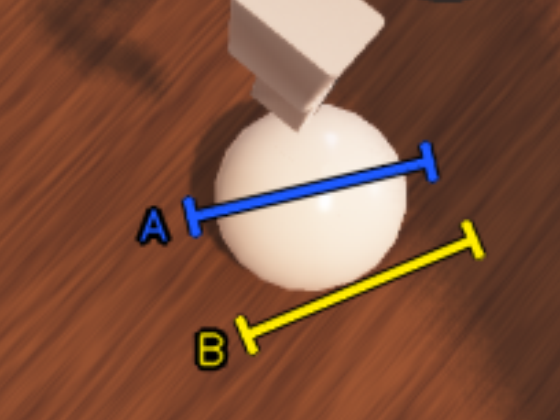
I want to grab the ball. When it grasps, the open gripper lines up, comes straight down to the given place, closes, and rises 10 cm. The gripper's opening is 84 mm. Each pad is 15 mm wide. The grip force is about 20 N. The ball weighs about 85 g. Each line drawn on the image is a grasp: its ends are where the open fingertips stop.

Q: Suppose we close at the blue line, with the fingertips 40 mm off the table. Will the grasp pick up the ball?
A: Yes.
